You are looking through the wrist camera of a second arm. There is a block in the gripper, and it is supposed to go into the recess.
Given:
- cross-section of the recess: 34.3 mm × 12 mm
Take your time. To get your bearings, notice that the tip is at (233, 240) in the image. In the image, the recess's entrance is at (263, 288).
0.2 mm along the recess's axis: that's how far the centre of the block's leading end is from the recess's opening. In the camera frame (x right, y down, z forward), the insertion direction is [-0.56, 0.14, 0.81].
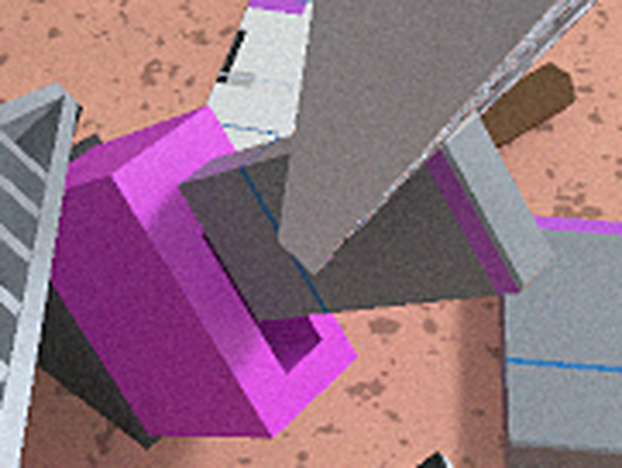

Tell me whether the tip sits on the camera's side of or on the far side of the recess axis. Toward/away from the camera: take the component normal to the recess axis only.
camera's side
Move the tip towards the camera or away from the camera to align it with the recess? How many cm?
away, 0.5 cm
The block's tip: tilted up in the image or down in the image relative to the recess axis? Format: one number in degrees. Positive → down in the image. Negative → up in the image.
0
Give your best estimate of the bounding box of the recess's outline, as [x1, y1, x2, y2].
[201, 202, 322, 374]
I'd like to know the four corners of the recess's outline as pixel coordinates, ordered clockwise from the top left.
(201, 234), (240, 202), (322, 340), (285, 374)
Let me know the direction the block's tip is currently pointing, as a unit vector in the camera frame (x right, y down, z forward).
[-0.56, 0.14, 0.81]
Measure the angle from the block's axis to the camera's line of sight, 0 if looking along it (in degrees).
34°
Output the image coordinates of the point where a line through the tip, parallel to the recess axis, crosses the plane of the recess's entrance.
(232, 240)
